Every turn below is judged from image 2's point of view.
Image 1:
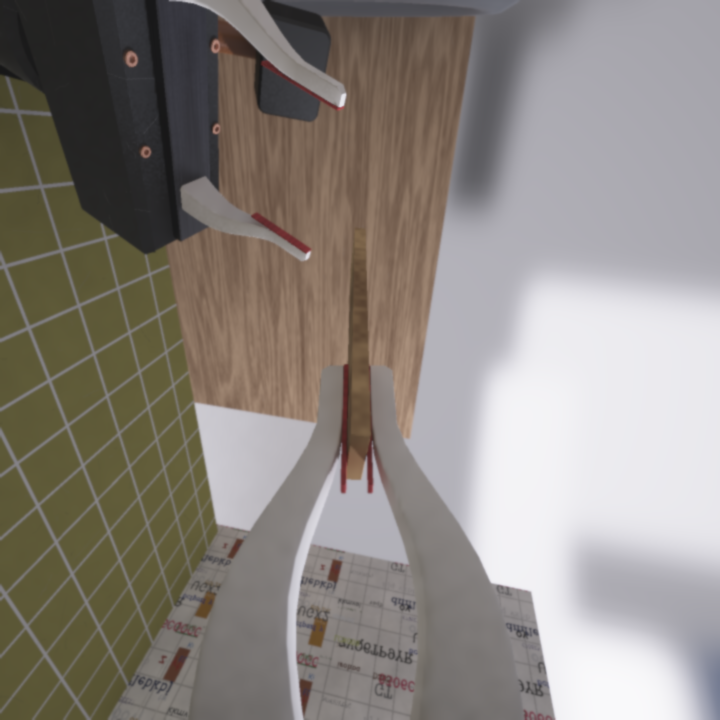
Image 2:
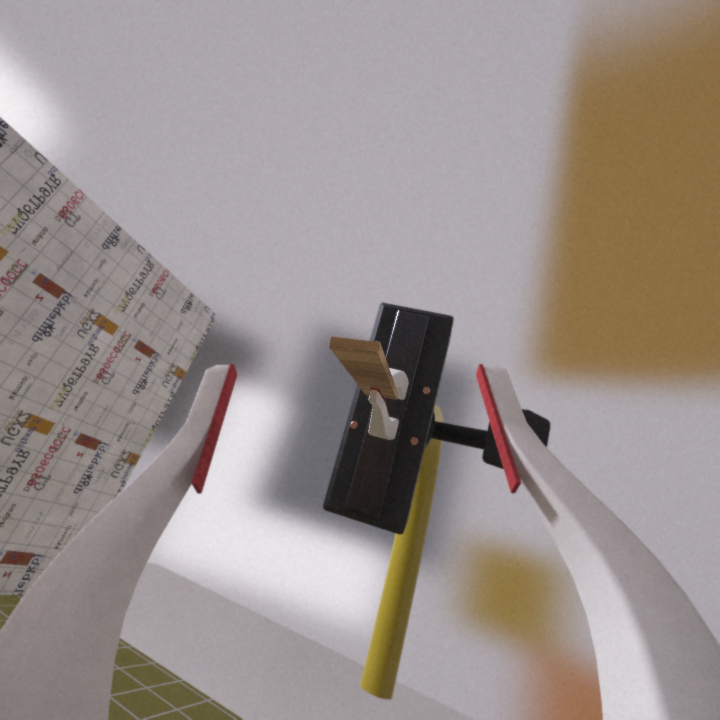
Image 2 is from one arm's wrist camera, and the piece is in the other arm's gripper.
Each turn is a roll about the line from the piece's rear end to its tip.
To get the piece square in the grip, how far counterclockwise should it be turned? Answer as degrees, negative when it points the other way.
-5.6

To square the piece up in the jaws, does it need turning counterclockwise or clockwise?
Clockwise
